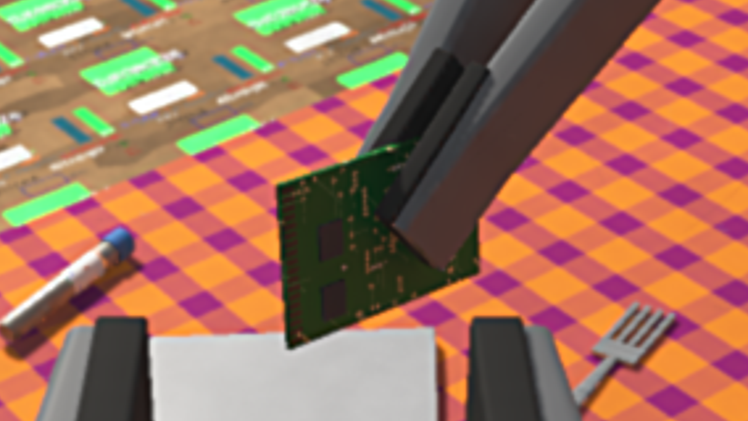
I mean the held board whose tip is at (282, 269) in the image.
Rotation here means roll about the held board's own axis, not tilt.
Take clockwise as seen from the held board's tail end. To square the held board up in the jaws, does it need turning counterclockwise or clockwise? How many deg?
10° counterclockwise
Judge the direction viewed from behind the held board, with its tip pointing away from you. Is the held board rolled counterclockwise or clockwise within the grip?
clockwise
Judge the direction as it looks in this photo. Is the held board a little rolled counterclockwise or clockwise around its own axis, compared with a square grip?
counterclockwise
